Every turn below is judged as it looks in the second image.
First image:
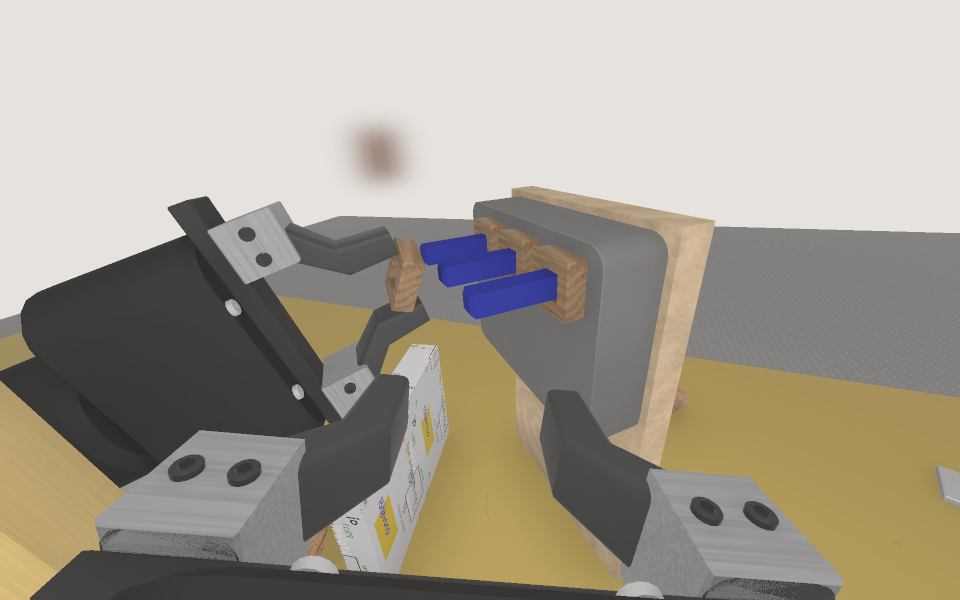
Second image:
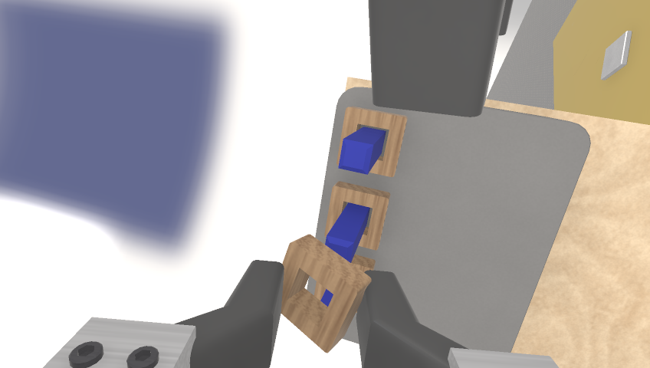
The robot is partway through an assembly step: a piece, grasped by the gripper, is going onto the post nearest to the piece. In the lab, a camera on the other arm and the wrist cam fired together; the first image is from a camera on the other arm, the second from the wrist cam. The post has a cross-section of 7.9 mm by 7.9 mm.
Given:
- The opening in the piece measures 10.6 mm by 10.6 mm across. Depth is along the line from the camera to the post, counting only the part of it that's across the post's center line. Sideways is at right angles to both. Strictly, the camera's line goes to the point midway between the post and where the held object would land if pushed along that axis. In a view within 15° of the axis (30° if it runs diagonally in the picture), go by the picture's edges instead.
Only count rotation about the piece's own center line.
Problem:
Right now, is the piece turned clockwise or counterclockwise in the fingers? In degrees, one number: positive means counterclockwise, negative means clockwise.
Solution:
-16

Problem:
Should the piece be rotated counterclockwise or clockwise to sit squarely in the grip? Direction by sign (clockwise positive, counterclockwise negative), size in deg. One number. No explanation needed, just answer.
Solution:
-16
